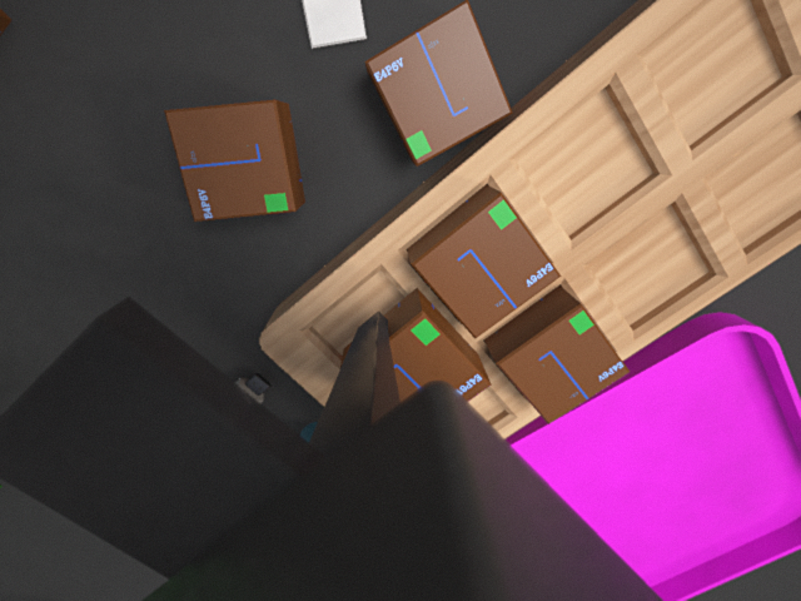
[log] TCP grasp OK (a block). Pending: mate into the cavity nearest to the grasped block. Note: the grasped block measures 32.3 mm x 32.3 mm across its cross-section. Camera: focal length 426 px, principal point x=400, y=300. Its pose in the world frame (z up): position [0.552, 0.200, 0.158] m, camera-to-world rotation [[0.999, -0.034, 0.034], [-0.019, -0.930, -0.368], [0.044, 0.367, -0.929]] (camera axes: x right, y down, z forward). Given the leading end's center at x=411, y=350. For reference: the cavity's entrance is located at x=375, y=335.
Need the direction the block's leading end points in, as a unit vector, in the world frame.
[0.01, -0.01, -1.00]

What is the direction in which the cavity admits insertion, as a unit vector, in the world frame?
[0.00, 0.00, -1.00]

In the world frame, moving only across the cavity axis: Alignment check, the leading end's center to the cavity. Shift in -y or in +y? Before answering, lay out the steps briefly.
Move right ≈ -12.1 mm, along [1.00, 0.03, 0.00]
Move away from the camera ≈ -3.4 mm, along [0.03, -1.00, 0.00]
y: -12.1 × 0.03 + -3.4 × -1.0 = 3.0 mm
So: +y

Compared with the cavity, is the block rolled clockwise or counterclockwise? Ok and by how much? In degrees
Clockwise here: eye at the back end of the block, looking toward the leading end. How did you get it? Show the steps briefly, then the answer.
Across its leading end, its midline runs from x=377, y=376 to x=446, y=322
Matched to the cavity, that would run from x=377, y=375 to x=447, y=323
So it's rolled about 2° counterclockwise
So: 2° counterclockwise

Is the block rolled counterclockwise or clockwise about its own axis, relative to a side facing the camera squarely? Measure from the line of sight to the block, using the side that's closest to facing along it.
Counterclockwise

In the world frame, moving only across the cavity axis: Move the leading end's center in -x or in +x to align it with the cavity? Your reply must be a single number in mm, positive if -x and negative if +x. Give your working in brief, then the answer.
Move right ≈ -12.1 mm, along [1.00, 0.03, 0.00]
Move away from the camera ≈ -3.4 mm, along [0.03, -1.00, 0.00]
x: -12.1 × 1.0 + -3.4 × 0.03 = -12.2 mm
So: 12.2

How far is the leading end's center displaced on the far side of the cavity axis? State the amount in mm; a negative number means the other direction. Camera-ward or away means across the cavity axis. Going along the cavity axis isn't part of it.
3.4

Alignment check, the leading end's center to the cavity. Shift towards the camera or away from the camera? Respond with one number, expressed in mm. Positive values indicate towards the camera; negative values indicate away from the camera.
3.4

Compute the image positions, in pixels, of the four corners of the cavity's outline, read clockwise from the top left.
x=307, y=331, x=380, y=271, x=441, y=340, x=370, y=392

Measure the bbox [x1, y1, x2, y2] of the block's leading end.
[347, 289, 474, 404]

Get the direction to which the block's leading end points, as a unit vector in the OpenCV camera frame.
[-0.04, -0.36, 0.93]

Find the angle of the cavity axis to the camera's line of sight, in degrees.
26

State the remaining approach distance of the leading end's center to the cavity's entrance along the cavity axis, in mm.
5.7 mm

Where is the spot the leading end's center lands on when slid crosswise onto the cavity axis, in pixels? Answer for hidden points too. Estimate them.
x=375, y=343
